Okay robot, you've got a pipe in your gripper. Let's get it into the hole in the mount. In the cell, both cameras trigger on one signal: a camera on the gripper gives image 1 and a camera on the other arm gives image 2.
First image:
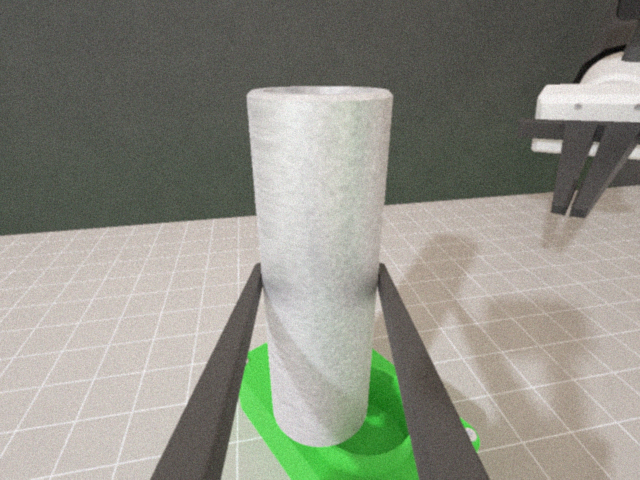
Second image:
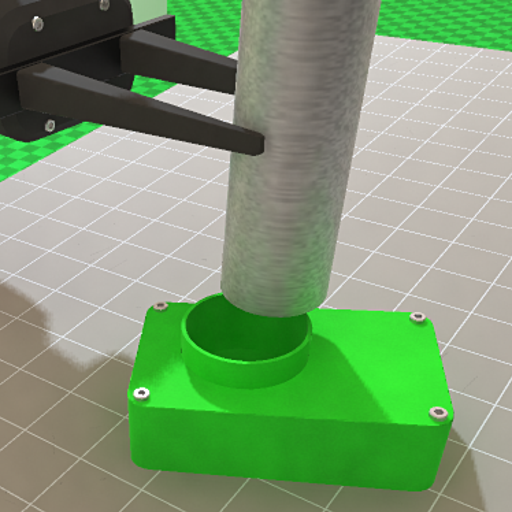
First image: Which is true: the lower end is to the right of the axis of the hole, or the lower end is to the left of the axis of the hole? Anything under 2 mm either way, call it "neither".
left
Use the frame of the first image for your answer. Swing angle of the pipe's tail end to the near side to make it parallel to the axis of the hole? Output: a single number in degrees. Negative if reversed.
2
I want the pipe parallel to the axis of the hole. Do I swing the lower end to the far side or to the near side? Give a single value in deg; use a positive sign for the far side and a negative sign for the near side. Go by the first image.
2
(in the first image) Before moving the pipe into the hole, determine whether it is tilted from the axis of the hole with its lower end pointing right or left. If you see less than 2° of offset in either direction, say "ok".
ok
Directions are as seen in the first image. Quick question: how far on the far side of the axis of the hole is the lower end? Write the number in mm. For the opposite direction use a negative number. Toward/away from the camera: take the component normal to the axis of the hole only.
-5
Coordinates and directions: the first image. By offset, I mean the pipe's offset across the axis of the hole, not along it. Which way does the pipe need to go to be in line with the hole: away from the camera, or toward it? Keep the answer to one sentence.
It needs to go away from the camera.
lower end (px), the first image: (320, 402)
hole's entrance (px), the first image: (362, 405)
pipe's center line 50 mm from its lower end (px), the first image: (320, 304)
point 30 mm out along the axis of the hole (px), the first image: (366, 354)
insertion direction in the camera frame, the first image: [0.00, 0.88, 0.47]
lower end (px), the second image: (273, 286)
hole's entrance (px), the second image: (245, 324)
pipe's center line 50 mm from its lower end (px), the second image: (289, 159)
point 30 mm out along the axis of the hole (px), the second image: (251, 252)
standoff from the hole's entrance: 6 mm
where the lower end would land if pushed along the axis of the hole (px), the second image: (272, 301)
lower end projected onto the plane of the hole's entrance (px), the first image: (320, 412)
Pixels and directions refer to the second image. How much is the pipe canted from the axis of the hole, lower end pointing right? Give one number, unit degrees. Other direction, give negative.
-2
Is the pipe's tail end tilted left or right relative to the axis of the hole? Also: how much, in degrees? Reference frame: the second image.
right, 2°
